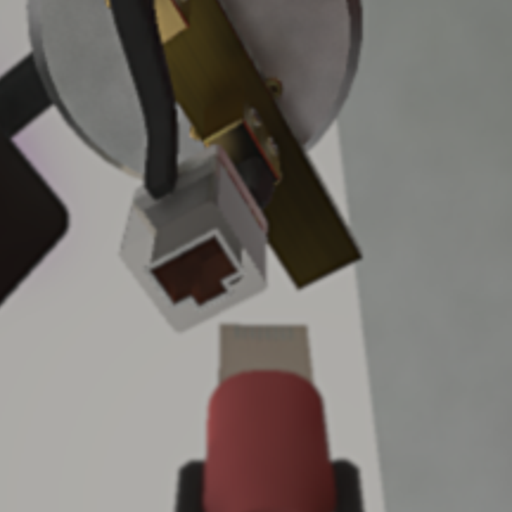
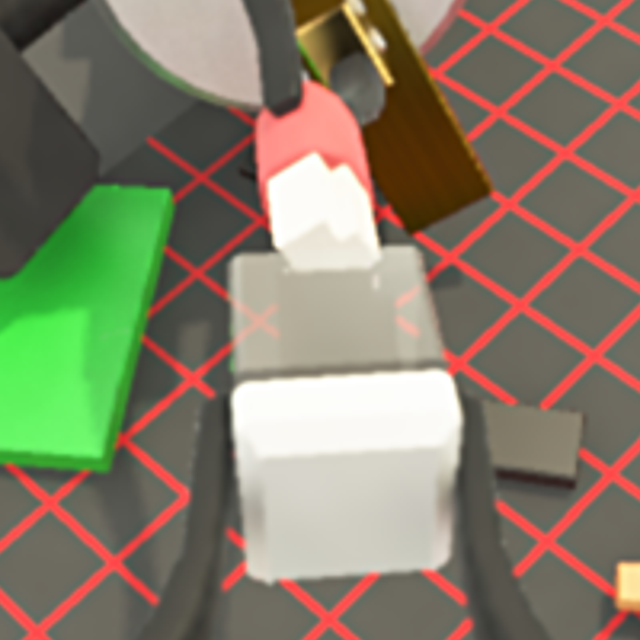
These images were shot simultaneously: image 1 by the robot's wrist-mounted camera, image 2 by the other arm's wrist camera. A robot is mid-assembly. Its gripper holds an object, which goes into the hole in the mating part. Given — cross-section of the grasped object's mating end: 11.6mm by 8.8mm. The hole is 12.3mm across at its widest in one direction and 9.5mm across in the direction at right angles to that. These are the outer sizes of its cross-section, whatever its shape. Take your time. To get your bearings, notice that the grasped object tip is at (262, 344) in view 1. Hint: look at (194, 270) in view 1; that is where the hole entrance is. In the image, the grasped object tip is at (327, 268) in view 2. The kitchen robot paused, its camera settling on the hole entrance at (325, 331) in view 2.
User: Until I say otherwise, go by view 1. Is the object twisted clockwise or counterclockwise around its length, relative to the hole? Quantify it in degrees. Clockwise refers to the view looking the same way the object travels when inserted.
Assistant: 31° clockwise
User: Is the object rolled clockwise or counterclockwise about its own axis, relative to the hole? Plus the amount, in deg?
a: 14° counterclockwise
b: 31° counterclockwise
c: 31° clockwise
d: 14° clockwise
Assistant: c
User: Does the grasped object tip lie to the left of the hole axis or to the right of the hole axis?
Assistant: right
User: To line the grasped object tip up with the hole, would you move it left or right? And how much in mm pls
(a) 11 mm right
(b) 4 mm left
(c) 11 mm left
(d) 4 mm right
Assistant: c
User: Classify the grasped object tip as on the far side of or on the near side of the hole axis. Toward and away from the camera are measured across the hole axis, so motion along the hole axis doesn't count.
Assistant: near side
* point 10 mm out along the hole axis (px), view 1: (190, 303)
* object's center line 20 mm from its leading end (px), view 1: (267, 435)
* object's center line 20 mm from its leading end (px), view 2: (314, 182)
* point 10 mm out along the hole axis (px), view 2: (317, 270)
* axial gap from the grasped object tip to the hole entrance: 27 mm
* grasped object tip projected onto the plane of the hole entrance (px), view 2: (350, 421)
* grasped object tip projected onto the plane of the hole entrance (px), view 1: (262, 250)
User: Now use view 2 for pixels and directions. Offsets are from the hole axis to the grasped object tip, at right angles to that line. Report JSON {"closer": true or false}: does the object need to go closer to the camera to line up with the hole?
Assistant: {"closer": true}
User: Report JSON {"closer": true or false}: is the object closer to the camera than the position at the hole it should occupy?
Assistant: {"closer": false}
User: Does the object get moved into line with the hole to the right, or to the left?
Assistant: left
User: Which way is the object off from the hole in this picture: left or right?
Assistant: right
